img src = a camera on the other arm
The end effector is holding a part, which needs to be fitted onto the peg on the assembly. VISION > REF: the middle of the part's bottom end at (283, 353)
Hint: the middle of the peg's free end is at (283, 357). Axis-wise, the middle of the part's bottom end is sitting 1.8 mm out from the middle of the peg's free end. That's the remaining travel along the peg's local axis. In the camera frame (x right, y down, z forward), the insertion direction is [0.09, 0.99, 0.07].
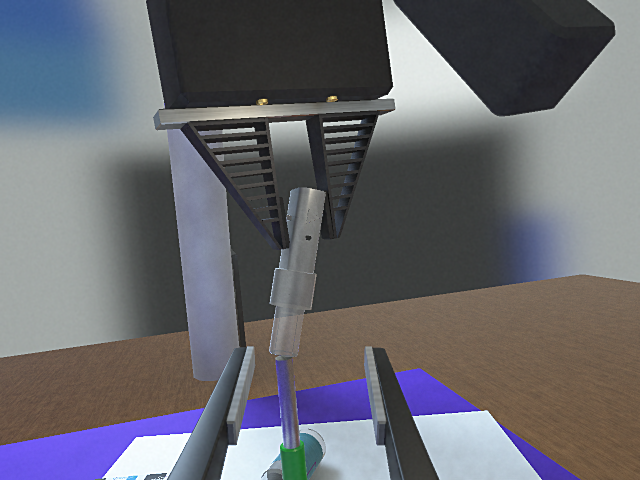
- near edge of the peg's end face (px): (284, 360)
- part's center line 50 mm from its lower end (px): (299, 247)
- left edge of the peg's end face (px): (275, 358)
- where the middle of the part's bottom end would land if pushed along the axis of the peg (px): (283, 357)
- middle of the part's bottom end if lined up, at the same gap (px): (283, 353)
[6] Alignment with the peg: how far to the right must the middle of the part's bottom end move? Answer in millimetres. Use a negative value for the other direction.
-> 0.1
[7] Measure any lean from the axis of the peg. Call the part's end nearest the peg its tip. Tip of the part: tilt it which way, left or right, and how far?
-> 14.0° to the right
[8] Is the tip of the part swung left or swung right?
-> It's swung left.
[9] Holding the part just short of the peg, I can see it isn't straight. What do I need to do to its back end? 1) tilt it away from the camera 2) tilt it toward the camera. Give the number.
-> 2
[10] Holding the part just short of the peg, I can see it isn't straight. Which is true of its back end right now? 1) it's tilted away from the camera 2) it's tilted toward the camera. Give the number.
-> 1
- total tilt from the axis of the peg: 15.1°
